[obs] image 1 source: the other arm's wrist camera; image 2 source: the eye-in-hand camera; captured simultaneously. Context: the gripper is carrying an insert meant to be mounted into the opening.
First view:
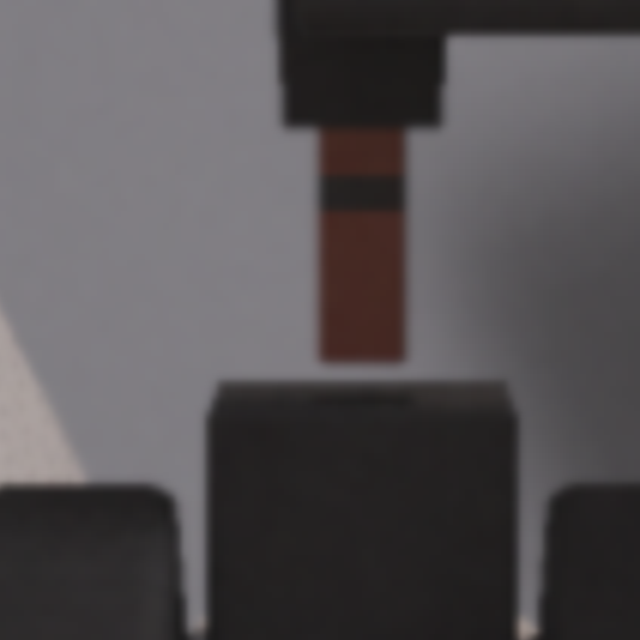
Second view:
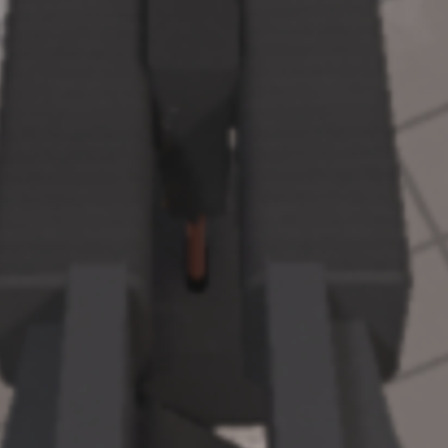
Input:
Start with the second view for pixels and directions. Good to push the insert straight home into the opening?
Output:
Yes. It's lined up and straight, so push it straight in.

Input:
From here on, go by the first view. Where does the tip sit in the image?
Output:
(362, 362)

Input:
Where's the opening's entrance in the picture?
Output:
(362, 398)

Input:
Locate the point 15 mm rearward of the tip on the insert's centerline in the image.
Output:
(362, 70)

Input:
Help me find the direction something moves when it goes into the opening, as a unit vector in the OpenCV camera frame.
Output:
[0.00, 1.00, 0.03]

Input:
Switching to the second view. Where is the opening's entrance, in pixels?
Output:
(196, 263)

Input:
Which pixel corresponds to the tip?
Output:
(196, 251)

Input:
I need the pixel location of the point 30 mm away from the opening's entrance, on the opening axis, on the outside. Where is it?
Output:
(193, 42)

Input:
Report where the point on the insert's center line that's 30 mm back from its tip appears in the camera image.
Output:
(193, 26)

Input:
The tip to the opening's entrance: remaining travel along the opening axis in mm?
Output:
1.9 mm

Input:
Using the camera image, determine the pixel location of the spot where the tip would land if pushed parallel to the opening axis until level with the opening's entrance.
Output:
(196, 263)

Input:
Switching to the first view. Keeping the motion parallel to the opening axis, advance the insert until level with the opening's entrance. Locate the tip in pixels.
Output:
(362, 398)
